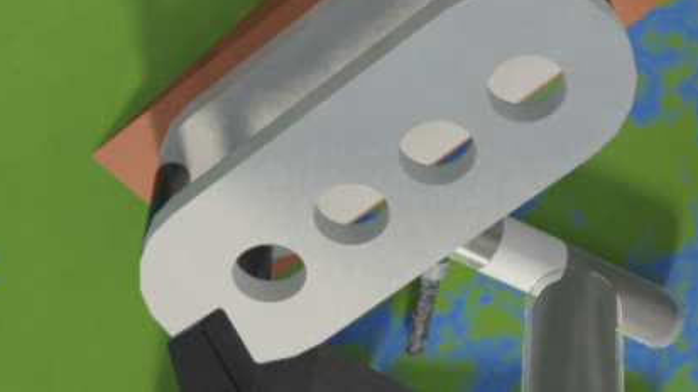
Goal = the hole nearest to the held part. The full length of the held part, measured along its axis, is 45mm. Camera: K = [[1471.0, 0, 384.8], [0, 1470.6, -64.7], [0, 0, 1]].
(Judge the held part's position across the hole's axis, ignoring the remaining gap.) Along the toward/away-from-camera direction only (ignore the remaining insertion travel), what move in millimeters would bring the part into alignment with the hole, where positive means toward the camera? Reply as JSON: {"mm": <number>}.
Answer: {"mm": -1.8}
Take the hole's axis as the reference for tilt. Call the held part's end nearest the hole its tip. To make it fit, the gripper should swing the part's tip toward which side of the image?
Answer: Left
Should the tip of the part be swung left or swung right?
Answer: It should be swung left.
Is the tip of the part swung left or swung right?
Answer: It's swung right.
